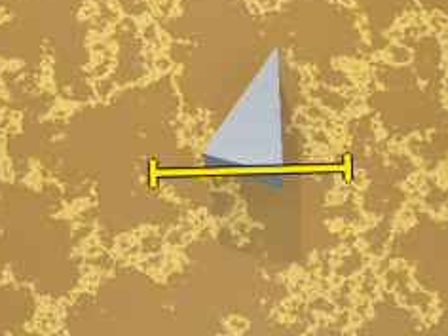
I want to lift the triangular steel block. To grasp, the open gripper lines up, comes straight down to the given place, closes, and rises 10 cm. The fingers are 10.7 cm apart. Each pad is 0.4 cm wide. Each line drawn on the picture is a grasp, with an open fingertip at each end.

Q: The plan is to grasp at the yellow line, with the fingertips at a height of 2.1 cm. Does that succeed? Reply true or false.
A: false
